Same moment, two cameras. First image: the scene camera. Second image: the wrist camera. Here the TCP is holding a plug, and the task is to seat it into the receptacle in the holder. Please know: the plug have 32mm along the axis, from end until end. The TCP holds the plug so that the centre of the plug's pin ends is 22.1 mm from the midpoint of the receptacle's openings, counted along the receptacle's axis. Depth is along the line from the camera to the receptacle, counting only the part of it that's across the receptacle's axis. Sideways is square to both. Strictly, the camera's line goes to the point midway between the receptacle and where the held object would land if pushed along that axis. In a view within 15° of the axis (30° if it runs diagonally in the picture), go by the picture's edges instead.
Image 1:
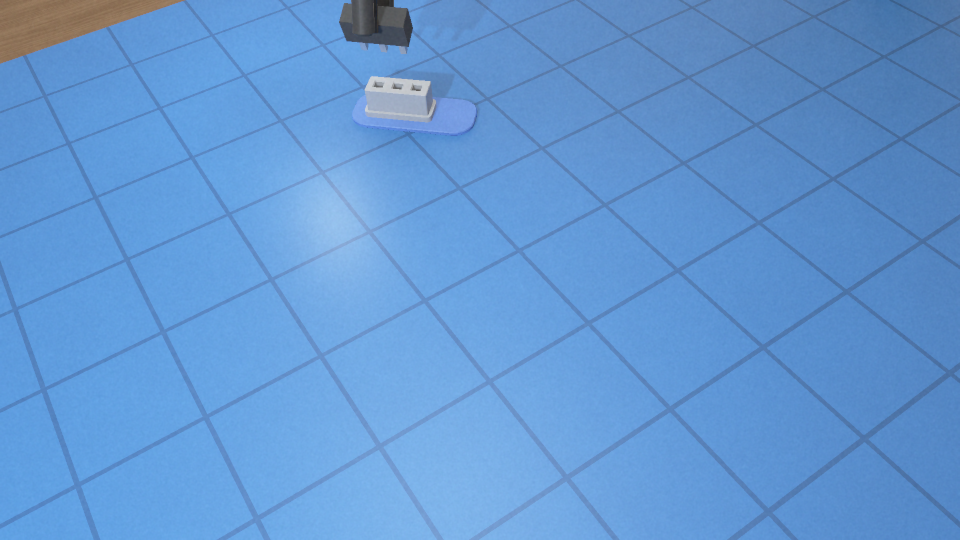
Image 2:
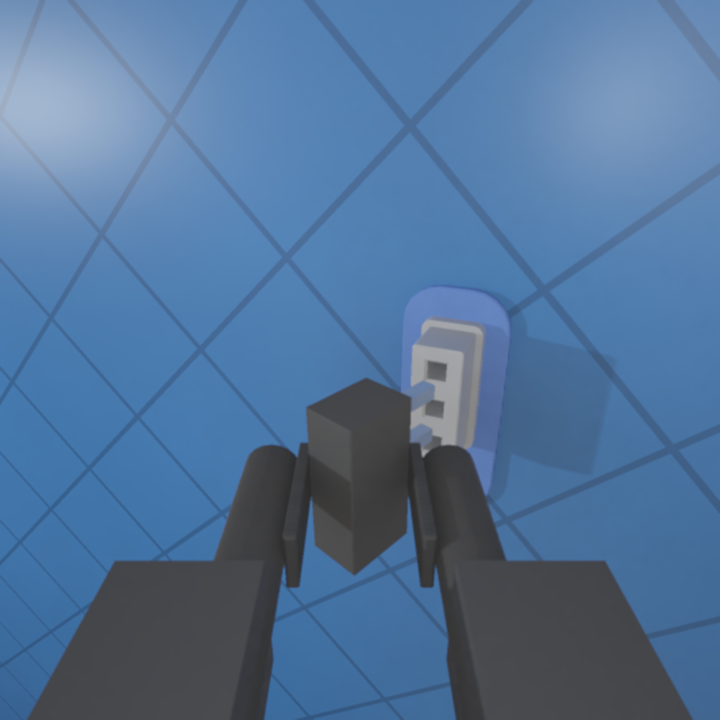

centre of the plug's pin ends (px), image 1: [384, 49]
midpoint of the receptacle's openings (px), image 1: [397, 85]
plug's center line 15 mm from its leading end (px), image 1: [379, 34]
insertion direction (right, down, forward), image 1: [0.04, 0.65, 0.76]
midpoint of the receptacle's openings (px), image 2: [433, 409]
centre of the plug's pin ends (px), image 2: [426, 432]
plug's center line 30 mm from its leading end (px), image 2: [338, 489]
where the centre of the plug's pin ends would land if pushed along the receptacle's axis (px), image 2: [449, 392]
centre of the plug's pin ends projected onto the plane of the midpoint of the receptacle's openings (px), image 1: [389, 80]
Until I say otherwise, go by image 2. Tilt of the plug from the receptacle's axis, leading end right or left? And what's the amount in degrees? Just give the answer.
right, 19°
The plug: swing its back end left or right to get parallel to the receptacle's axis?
right
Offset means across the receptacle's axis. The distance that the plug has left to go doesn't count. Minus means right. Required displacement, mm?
1.4 mm
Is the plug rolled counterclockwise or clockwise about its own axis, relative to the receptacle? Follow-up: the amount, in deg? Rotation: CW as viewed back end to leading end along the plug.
0°
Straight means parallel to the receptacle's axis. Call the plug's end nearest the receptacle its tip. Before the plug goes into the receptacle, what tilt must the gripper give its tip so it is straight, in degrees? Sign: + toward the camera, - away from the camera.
-9°
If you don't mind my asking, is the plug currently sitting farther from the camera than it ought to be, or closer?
closer
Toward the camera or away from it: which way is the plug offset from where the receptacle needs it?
Toward
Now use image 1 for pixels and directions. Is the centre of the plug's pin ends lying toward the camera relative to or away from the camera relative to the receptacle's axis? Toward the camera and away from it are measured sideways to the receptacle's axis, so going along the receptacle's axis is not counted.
away
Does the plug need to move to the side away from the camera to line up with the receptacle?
No
